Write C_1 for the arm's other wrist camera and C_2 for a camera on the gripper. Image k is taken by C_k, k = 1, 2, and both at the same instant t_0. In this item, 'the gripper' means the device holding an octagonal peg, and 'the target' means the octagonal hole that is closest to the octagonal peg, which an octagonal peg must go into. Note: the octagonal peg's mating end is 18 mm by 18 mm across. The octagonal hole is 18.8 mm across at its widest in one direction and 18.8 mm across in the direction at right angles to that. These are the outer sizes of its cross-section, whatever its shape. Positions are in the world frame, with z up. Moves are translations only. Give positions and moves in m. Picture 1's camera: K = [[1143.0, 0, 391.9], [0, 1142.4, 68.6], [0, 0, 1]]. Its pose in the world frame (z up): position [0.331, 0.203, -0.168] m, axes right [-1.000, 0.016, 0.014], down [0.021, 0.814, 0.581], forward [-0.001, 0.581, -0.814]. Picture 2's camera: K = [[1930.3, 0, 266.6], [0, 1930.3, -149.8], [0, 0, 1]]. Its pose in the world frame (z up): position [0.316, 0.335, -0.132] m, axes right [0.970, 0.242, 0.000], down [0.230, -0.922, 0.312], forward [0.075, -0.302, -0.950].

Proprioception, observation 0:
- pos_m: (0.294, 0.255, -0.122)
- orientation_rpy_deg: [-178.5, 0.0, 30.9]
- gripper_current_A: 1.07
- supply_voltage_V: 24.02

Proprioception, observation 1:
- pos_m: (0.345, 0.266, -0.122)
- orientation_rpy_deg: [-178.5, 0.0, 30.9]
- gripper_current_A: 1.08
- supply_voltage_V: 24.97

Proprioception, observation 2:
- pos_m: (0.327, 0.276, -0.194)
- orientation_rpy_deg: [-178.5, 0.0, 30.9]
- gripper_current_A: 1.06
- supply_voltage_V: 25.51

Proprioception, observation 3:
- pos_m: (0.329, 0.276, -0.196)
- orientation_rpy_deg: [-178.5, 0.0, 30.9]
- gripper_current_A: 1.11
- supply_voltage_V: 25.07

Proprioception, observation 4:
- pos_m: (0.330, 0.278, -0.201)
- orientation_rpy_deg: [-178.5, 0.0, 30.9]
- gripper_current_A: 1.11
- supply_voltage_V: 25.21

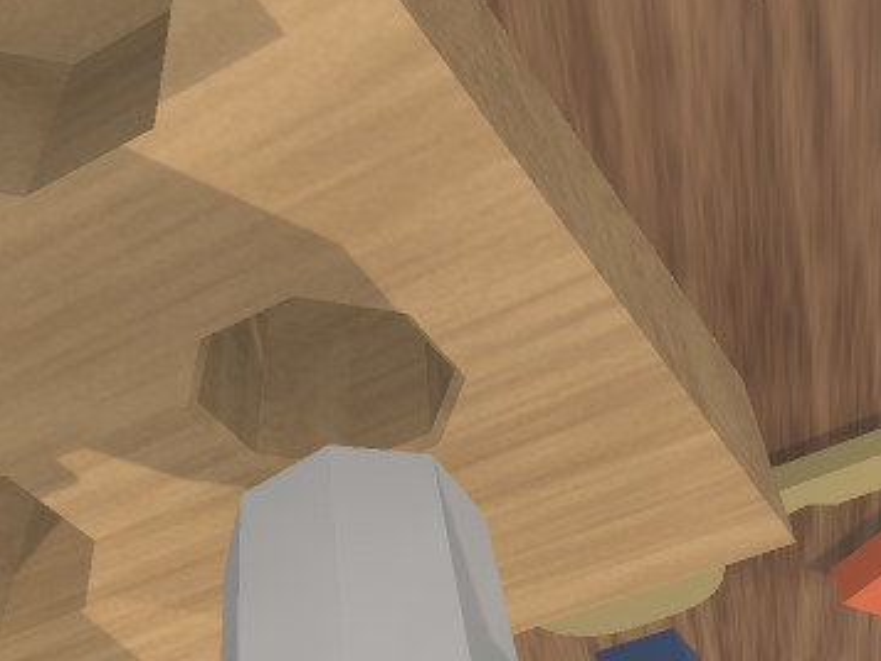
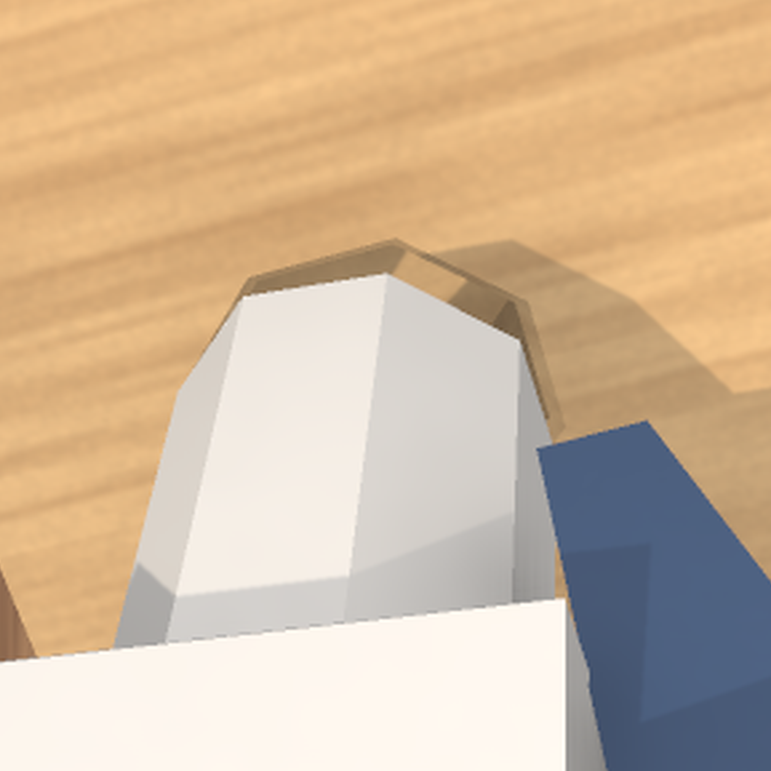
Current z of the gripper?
-0.201 m

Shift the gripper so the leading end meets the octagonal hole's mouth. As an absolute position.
(0.332, 0.273, -0.210)

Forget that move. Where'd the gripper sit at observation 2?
(0.327, 0.276, -0.194)

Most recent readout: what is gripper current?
1.11 A
